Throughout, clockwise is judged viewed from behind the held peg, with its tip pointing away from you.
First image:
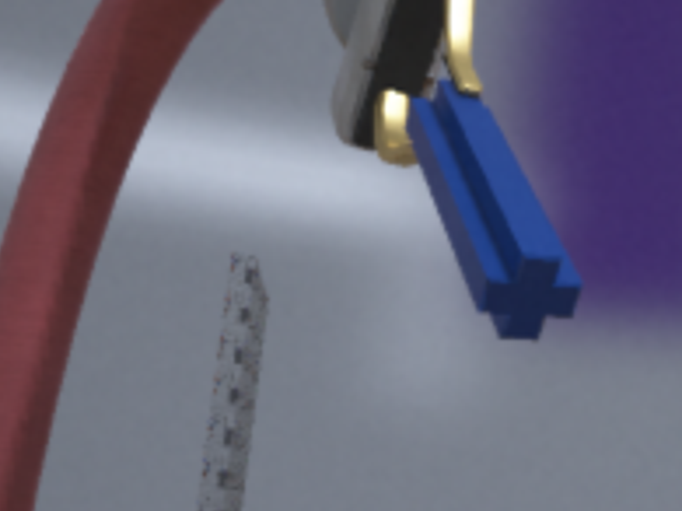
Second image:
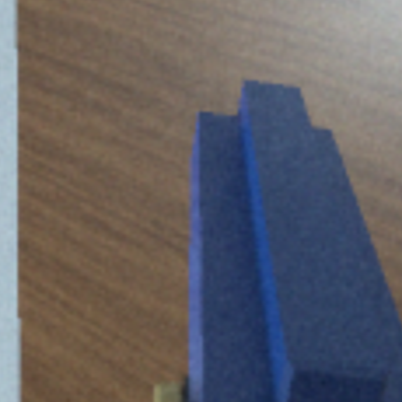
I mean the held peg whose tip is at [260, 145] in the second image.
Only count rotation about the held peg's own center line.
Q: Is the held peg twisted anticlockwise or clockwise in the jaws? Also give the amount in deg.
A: Clockwise, 7°
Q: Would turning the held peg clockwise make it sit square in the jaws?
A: No
